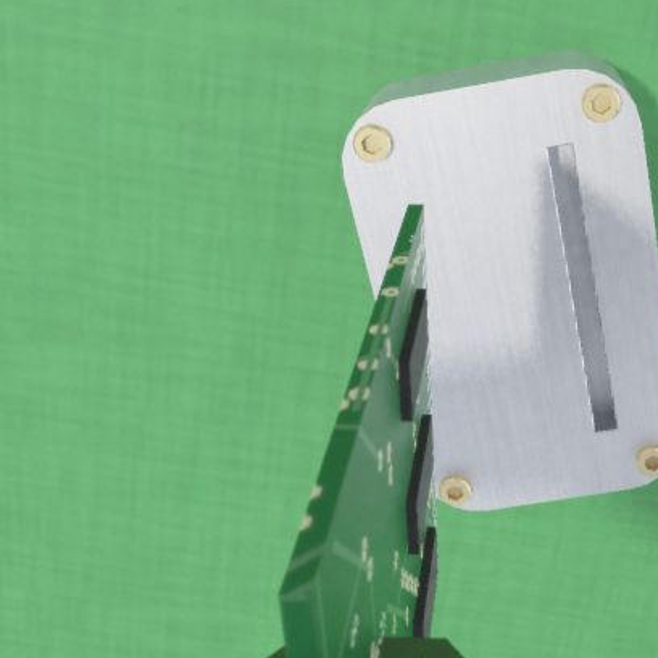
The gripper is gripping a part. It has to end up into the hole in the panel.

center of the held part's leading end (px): x=425, y=402
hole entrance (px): x=584, y=297
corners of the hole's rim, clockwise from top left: x=547, y=148, x=571, y=144, x=617, y=429, x=595, y=433
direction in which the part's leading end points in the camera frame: [0.01, -0.42, 0.91]
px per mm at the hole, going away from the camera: 5.9
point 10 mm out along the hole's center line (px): x=588, y=323
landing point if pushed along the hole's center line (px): x=449, y=258
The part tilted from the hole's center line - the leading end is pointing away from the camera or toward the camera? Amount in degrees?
toward, 1.6°
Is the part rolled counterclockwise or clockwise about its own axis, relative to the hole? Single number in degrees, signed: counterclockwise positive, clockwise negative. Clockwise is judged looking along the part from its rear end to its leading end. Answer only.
-10.1
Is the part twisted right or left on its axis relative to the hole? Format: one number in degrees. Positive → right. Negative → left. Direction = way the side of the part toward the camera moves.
10.1
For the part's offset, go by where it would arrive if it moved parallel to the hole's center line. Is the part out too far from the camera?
No
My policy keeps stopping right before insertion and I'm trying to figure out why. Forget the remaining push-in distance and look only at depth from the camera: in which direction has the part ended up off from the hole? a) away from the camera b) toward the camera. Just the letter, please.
b
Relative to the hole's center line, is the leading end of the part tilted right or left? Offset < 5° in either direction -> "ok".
ok
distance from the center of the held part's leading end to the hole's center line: 22.0 mm
